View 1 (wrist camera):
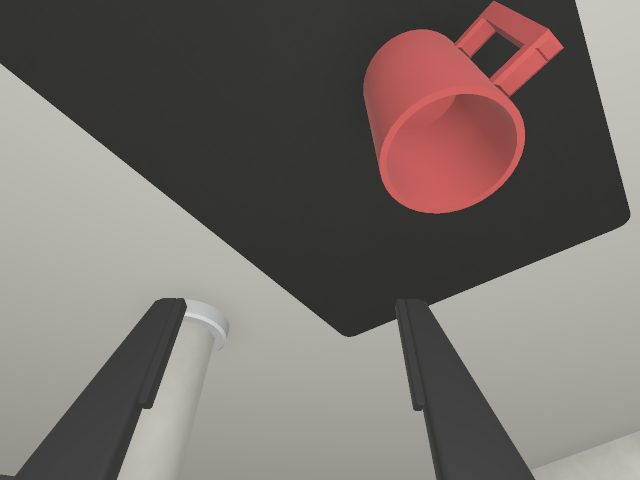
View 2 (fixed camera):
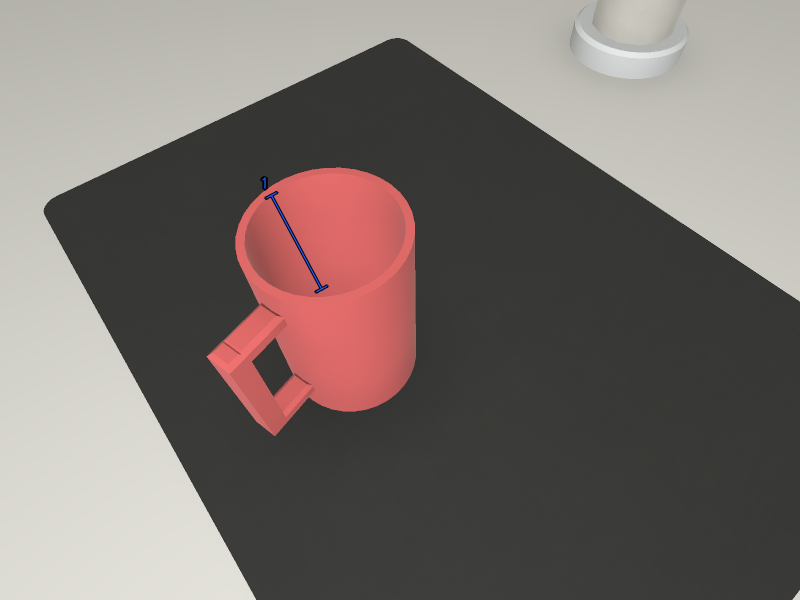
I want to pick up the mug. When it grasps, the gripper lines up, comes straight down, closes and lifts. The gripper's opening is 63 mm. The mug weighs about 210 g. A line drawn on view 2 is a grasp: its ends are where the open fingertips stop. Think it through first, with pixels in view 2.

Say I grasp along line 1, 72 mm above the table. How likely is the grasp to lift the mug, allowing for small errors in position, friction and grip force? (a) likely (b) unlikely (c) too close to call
Open fingertips: [271, 195] and [321, 288]
Way in: clear.
The fingers overlap it by 29 mm from their tips.
Width at the pads: 4 mm
Once gripped, the pads press on it about 10° from head-on.
Weight: about 210 g
Center of mass: [334, 317], 35 mm horizontally from the middle of where it's gripped
The pads can hold that.
Answer: a
